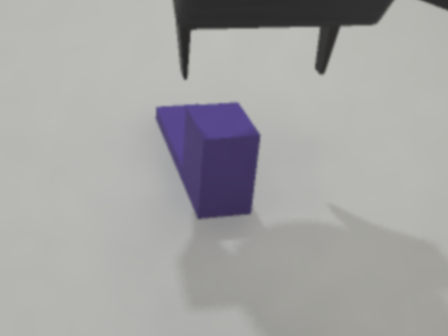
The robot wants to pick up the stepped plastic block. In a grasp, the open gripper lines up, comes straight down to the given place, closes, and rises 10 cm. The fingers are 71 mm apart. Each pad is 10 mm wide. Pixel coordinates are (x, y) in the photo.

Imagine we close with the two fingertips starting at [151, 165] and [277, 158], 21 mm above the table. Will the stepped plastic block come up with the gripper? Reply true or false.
true
